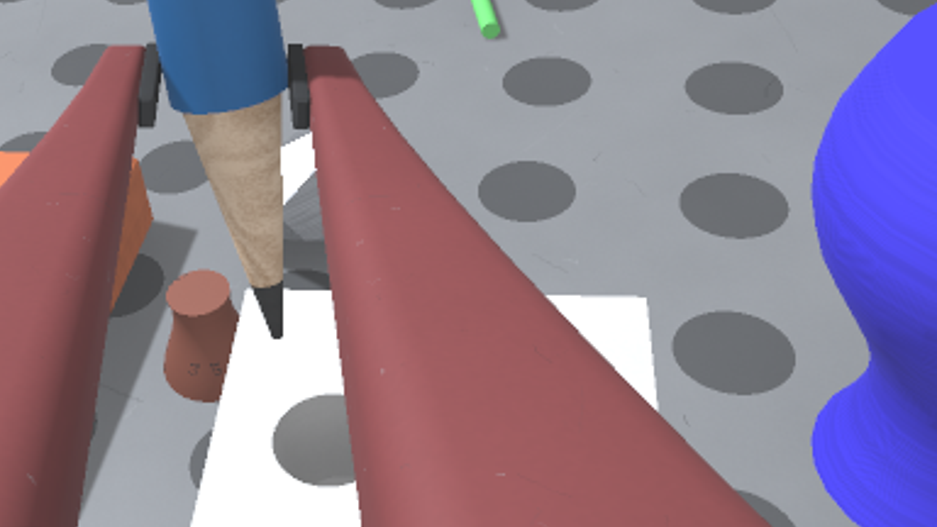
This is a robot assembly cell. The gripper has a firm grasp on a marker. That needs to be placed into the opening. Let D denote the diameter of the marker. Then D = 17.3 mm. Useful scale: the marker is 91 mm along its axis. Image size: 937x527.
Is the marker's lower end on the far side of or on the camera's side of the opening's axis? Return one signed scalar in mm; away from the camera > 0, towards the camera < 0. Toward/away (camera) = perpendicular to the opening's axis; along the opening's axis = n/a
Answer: 4.6
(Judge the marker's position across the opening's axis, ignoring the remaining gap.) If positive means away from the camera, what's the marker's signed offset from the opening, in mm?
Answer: +4.6 mm
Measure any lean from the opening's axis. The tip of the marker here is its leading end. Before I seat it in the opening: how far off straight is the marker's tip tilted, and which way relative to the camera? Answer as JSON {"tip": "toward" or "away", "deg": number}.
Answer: {"tip": "toward", "deg": 16}
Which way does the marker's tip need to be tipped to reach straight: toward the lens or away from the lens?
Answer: Away from the lens, by 16°.
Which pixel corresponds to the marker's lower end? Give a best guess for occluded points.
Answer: [277, 336]
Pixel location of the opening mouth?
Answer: [329, 438]
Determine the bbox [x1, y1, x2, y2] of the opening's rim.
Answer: [272, 394, 388, 486]
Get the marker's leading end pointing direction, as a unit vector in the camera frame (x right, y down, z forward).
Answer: [0.21, 0.90, 0.38]
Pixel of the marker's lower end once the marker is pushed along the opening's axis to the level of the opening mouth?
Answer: [293, 421]
